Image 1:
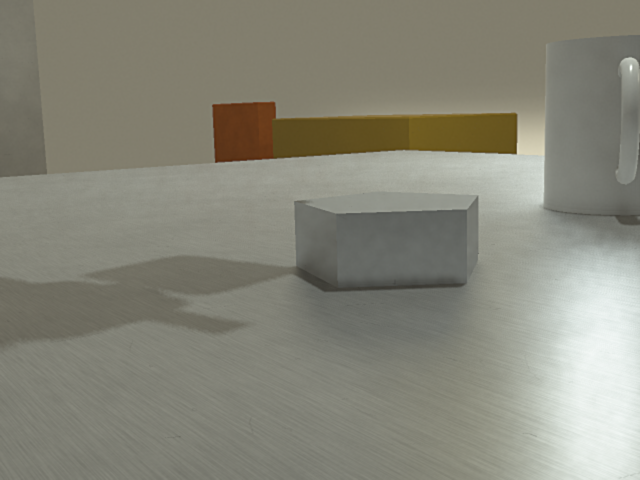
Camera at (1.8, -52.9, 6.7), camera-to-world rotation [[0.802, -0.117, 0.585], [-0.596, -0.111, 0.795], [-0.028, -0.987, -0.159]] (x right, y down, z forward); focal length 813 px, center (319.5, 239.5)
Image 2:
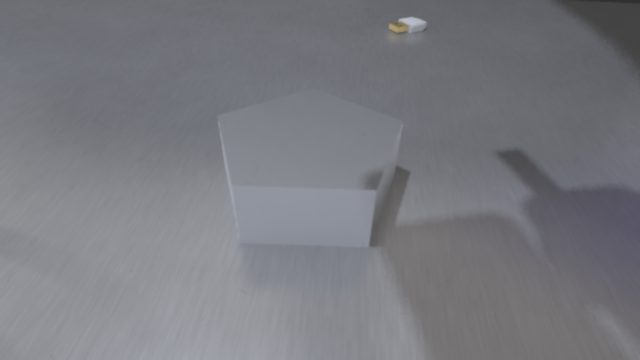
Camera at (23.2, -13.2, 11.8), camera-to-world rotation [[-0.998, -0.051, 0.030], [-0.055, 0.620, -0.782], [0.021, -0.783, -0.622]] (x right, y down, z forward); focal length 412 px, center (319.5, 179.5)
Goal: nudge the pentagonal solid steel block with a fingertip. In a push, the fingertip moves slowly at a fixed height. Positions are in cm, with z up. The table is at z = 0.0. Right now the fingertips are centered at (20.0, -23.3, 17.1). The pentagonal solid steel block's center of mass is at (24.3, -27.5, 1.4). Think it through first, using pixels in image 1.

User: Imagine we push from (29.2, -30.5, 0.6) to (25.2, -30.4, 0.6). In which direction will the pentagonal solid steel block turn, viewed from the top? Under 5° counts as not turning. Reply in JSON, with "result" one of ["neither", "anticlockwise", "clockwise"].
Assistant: Center of mass: (390, 235)
Path: (524, 249) to (457, 261)
Looking along the push, its line passes 3.0 cm left of the center of mass.
Pushing on the left turns it clockwise.
Answer: {"result": "clockwise"}
